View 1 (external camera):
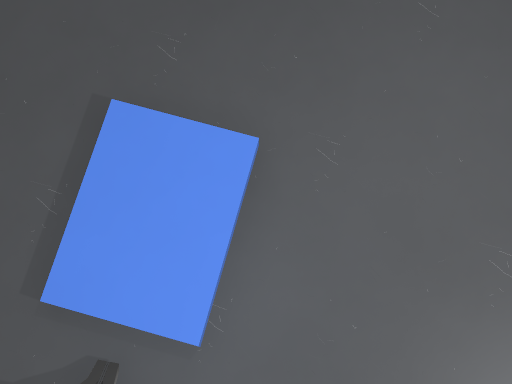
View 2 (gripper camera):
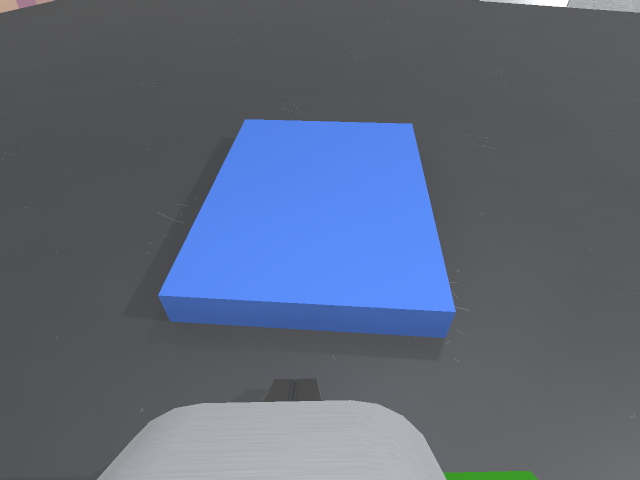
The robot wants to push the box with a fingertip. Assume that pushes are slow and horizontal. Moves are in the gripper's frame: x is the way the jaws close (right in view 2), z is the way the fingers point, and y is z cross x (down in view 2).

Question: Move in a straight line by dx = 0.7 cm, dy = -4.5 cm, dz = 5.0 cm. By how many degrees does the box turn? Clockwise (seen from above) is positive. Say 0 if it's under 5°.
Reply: 0

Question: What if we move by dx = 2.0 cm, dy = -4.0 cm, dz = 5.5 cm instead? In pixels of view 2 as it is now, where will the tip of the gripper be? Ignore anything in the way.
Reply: (335, 279)

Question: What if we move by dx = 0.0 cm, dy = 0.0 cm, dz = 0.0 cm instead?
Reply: (295, 392)
